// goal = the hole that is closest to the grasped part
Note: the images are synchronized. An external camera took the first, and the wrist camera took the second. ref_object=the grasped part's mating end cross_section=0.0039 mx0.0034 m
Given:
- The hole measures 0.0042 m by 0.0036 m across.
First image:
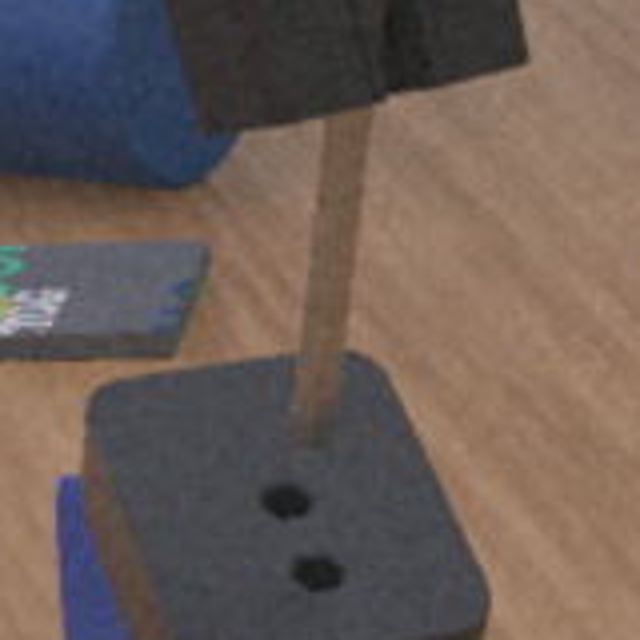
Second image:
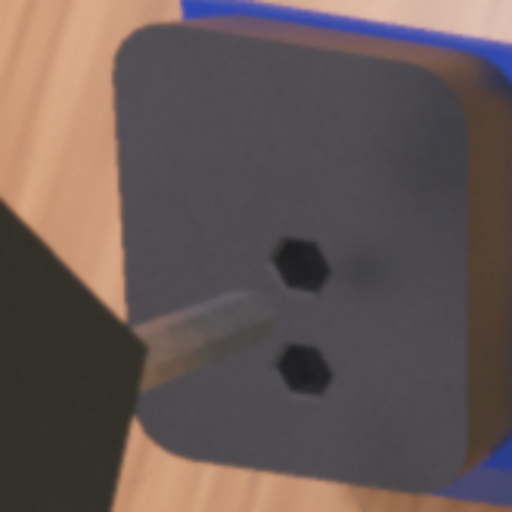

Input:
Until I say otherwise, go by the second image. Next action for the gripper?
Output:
Turn the grasped part 9° clockwise, as seen from its rear end. Move the grasped part 2 mm toward the top of the picture. Then push it straight in.
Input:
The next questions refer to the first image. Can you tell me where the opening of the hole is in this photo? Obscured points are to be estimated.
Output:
[287, 499]
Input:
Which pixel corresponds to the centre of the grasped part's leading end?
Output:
[311, 435]
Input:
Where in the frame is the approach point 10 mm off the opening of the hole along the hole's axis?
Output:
[298, 406]
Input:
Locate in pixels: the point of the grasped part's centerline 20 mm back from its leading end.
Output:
[334, 240]
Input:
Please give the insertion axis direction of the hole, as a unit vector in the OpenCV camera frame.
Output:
[-0.05, 0.81, 0.59]
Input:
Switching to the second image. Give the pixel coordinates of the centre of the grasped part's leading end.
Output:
[252, 314]
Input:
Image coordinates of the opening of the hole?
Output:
[299, 267]
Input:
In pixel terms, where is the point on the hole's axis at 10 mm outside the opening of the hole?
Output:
[231, 292]
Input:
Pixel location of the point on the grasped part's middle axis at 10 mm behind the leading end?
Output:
[178, 343]
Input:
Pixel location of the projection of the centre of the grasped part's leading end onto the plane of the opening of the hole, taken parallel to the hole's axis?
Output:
[308, 292]
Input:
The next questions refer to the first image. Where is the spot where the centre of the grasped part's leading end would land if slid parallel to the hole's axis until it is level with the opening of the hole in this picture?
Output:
[302, 513]
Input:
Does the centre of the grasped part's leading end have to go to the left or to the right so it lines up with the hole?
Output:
Left
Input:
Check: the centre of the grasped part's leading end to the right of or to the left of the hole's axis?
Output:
Right
